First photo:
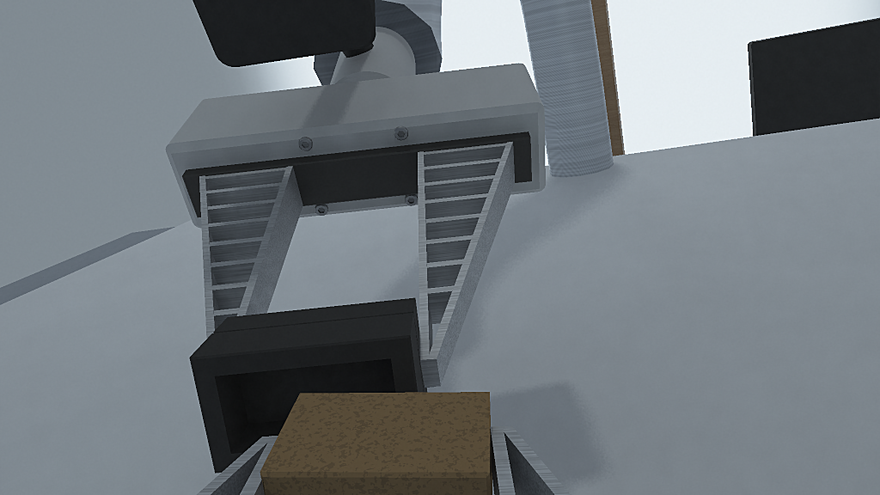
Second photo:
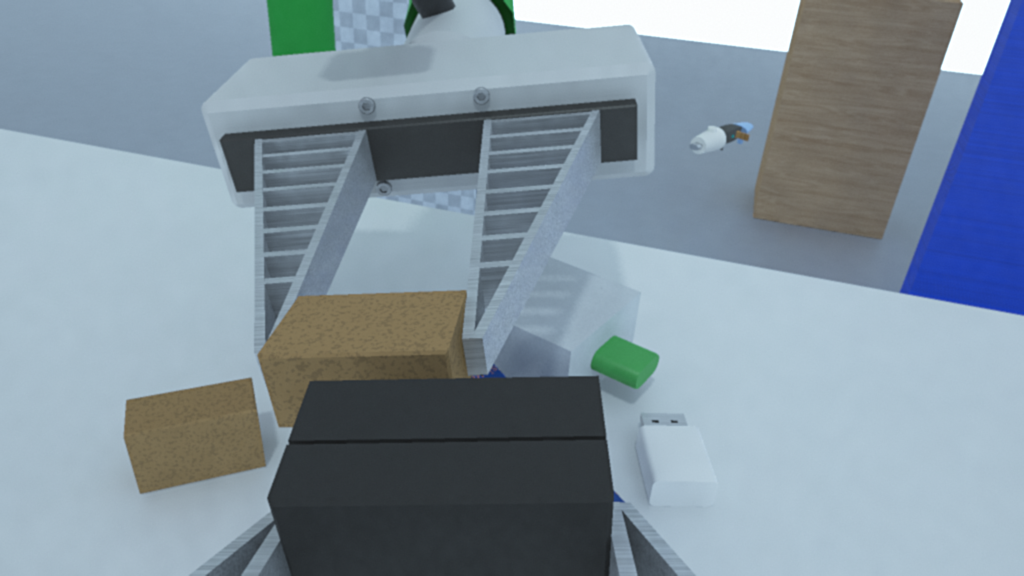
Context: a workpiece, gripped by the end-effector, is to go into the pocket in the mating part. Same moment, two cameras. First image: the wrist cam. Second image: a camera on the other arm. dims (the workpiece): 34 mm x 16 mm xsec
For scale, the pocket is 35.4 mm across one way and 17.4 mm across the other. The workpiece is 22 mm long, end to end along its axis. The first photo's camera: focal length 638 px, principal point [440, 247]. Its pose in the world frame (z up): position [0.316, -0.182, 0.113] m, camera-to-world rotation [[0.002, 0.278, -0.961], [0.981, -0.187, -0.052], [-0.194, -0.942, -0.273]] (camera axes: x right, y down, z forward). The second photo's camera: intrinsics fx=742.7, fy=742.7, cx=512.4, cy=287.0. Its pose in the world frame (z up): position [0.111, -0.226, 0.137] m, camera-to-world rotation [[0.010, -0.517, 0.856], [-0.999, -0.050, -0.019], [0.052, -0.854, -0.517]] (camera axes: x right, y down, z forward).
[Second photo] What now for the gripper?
Tilt the workpiece's tail end 5.4 degrees left and 3.8 degrees to the near side, pivoting on its leading end. Turn it 3.4 degrees counterclockwise, as seen from its tail end. Shift the workpiece 18 mm right and 5 mm to the near side. Then push it straight in.
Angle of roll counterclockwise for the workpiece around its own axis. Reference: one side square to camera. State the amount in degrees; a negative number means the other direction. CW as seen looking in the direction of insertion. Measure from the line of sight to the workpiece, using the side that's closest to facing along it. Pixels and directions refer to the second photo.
-30.0
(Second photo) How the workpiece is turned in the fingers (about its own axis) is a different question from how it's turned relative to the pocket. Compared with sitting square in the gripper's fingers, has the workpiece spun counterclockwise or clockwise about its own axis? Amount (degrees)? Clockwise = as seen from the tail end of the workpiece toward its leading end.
counterclockwise, 0.2 degrees
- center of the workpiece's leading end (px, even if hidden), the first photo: [397, 429]
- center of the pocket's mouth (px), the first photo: [309, 407]
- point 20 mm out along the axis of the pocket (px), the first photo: [285, 464]
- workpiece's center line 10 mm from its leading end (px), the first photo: [389, 465]
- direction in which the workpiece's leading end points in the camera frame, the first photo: [0.07, -0.33, 0.94]
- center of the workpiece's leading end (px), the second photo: [358, 392]
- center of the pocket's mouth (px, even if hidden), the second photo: [459, 438]
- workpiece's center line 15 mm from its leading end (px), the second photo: [379, 346]
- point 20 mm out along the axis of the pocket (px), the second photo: [467, 360]
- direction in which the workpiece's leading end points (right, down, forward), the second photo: [-0.09, 0.47, -0.88]
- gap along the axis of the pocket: 12 mm
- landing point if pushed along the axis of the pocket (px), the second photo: [345, 440]
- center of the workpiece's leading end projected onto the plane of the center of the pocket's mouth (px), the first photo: [401, 398]
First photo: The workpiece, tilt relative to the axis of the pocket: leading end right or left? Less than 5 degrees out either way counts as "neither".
neither
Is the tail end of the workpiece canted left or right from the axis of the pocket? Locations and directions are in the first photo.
left
